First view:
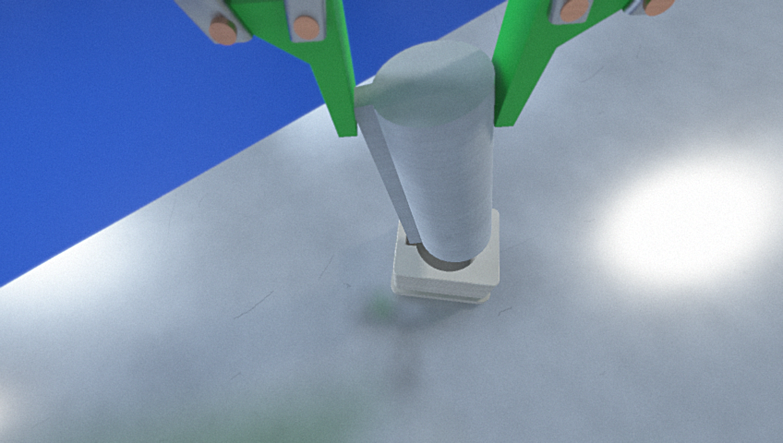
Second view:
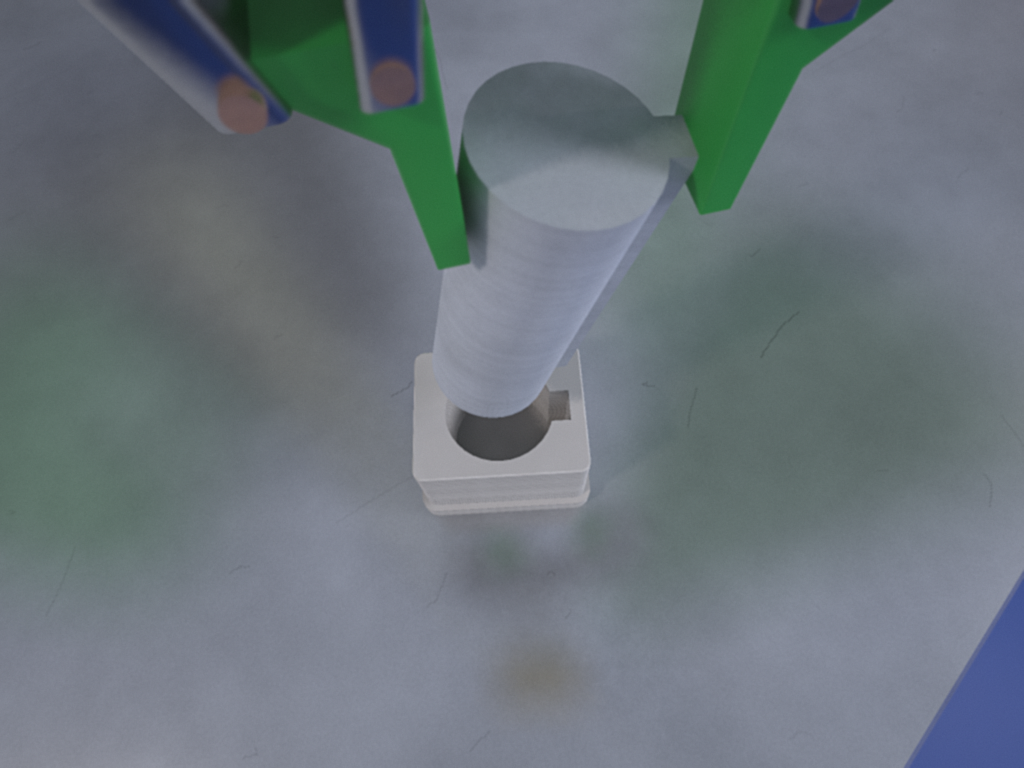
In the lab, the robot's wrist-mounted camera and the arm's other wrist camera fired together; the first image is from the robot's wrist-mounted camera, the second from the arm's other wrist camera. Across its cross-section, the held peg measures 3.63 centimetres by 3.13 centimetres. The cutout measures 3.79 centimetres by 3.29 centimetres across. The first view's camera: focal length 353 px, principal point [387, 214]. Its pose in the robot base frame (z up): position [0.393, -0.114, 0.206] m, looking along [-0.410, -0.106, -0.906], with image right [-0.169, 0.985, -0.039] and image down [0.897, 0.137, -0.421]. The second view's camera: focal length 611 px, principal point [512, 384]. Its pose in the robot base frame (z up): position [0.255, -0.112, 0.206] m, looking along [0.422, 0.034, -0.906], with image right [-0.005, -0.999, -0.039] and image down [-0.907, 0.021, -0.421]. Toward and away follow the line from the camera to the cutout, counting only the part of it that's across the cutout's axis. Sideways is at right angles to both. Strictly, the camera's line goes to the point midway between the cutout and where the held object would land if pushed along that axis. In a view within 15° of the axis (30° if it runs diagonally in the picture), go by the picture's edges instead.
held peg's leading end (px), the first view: [454, 229]
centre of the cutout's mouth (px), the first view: [447, 240]
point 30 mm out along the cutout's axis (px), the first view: [455, 215]
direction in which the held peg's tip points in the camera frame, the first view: [0.24, 0.49, 0.84]
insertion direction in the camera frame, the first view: [0.04, 0.42, 0.91]
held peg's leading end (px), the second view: [490, 362]
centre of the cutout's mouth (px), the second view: [498, 408]
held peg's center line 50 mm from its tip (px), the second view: [526, 260]
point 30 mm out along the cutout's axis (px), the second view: [492, 364]
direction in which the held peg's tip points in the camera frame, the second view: [-0.17, 0.36, 0.92]
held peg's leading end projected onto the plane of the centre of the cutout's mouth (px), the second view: [495, 397]
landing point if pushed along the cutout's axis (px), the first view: [448, 247]

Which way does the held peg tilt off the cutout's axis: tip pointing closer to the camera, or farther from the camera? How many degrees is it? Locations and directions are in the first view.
closer, 1°

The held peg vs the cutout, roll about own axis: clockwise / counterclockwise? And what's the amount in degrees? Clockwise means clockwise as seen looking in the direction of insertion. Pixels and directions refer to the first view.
counterclockwise, 10°

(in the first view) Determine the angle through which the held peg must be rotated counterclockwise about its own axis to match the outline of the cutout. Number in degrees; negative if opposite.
-10

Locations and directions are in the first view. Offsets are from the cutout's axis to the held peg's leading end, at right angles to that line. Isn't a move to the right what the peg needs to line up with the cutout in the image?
No

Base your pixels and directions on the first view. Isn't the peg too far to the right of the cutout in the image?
Yes

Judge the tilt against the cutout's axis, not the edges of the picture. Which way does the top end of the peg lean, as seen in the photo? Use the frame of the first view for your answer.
Left

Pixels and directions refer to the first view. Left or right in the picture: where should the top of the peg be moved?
Right

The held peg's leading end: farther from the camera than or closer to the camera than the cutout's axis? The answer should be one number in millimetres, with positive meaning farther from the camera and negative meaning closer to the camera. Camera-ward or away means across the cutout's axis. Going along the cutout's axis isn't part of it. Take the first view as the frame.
-3.5

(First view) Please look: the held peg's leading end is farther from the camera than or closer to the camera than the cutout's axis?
closer

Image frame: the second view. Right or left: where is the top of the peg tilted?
right

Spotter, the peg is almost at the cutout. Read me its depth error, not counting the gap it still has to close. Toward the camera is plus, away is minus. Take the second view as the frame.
-3.8 mm

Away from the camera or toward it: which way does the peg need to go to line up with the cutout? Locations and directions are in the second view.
toward
